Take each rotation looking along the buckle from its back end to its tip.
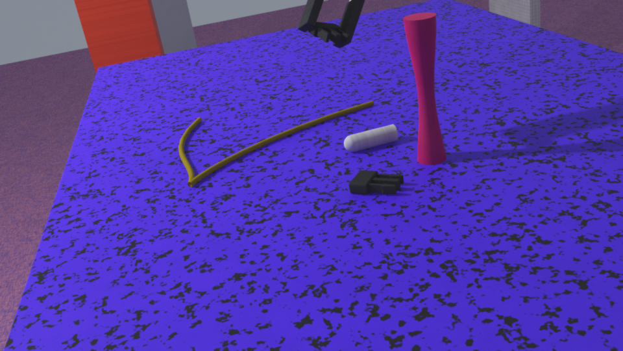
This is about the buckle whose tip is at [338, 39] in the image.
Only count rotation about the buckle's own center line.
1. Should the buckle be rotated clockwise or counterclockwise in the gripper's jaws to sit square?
Counterclockwise
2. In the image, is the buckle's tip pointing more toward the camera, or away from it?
Toward
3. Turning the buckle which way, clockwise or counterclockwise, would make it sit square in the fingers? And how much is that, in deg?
Counterclockwise, 16°
